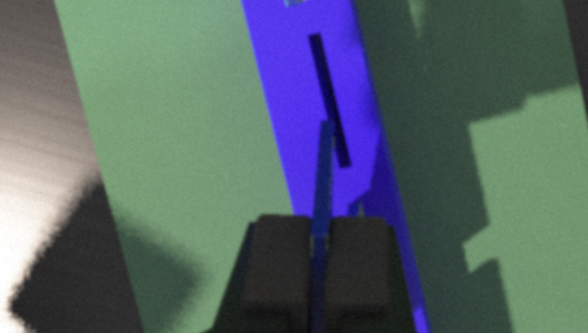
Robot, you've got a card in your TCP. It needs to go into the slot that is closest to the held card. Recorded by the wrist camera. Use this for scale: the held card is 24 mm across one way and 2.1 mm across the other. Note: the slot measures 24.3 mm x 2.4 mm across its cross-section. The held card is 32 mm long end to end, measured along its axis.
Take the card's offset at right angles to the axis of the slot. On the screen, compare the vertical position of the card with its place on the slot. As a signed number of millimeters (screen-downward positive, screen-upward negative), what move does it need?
-10.7 mm
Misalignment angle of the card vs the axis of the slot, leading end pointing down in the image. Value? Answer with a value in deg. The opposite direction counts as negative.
-16
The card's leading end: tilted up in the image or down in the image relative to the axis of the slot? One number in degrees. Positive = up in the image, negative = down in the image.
+16
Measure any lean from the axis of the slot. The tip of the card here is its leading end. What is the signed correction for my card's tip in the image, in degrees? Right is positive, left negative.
2°
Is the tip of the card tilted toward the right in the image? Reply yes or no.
no
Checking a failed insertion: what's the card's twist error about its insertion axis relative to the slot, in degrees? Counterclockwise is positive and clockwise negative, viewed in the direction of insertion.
-15°
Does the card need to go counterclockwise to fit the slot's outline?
Yes
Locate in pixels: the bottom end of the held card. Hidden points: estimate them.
(326, 186)
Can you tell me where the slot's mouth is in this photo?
(330, 101)
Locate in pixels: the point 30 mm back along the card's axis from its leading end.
(319, 304)
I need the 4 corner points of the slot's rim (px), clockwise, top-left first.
(307, 34), (320, 31), (352, 166), (339, 169)
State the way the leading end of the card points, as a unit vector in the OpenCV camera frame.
[0.02, -0.41, 0.91]
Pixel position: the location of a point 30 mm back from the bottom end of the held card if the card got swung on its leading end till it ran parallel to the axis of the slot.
(310, 247)
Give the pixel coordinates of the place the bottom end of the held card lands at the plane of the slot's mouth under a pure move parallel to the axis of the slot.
(333, 161)
